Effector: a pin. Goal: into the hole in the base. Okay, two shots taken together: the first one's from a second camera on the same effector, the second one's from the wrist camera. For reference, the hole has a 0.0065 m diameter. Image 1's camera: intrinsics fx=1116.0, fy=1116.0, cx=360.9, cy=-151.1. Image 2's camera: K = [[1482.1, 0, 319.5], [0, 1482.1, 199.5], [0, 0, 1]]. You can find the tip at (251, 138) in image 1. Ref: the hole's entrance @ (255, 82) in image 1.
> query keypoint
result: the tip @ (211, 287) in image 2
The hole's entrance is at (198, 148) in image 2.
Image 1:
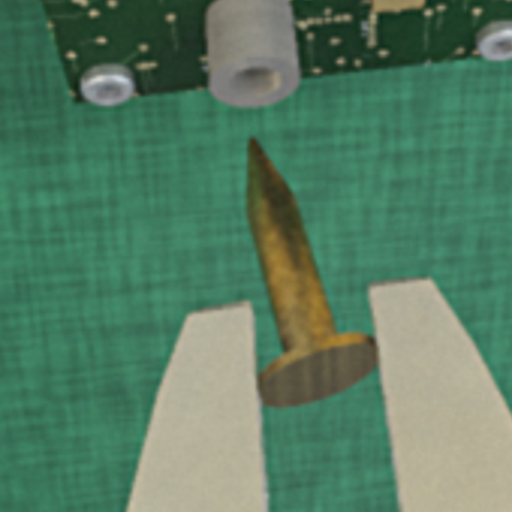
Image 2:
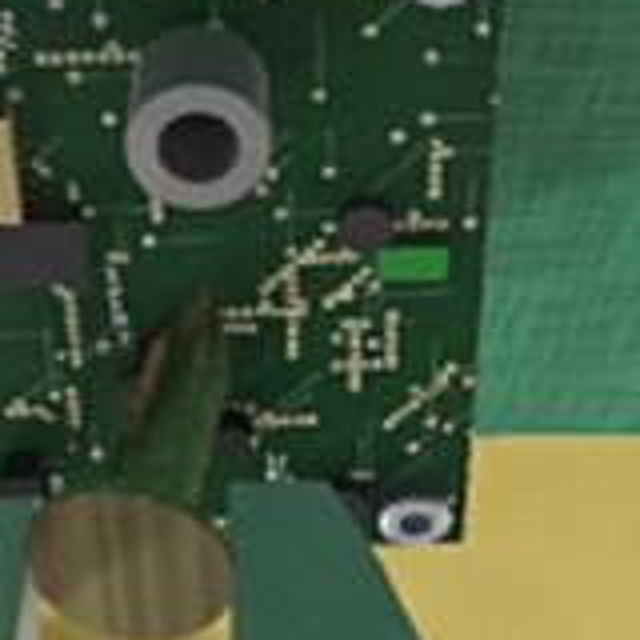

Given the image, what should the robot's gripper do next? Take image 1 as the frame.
Tilt the pin's back end 10.1 degrees left, pivoting on its tip. Shift the pin 1 mm right and 5 mm farther from the camera. Then guide it straight in.
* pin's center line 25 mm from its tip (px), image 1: (314, 357)
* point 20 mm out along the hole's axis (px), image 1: (268, 238)
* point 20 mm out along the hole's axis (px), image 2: (194, 308)
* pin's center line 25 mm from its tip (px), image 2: (134, 547)
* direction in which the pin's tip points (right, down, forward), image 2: [0.12, -0.56, 0.82]
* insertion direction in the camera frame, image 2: [-0.05, -0.55, 0.83]
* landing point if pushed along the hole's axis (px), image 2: (212, 205)
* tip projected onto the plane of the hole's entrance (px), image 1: (245, 58)

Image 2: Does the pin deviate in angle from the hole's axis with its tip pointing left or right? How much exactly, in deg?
right, 10.0 degrees

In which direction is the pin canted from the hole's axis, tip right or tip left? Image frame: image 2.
right

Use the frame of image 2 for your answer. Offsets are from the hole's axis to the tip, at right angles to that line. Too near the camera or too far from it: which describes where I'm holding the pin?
Too far from it.

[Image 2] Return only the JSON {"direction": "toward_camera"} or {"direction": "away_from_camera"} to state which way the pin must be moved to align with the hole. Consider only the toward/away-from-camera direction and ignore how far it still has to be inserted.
{"direction": "toward_camera"}
